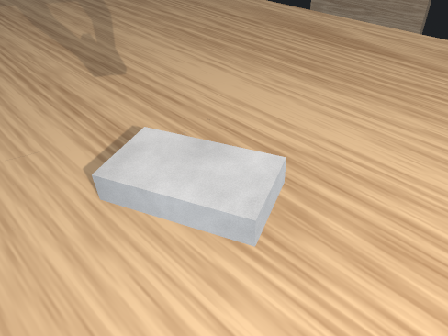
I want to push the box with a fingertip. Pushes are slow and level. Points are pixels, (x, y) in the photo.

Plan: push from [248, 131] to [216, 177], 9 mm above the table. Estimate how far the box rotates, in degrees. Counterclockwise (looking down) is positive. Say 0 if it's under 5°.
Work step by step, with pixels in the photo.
In the photo, it goes mostly down.
The center of mass is at [192, 178].
The push's line passes right of the center of mass.
Pushing down, right of the center of mass, turns it clockwise.
Answer: -10
